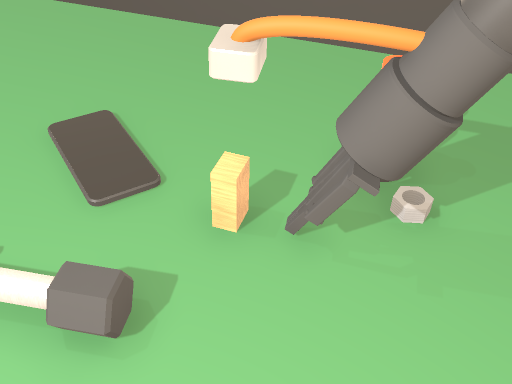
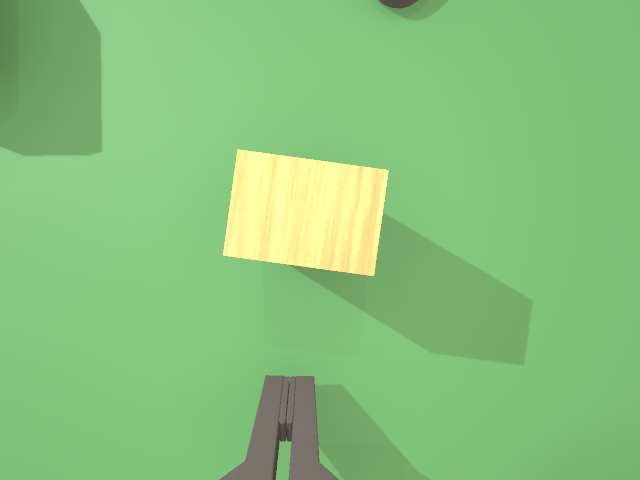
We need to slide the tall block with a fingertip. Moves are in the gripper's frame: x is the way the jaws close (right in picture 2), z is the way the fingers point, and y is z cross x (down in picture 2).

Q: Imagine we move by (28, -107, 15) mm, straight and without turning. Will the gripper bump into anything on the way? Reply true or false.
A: true
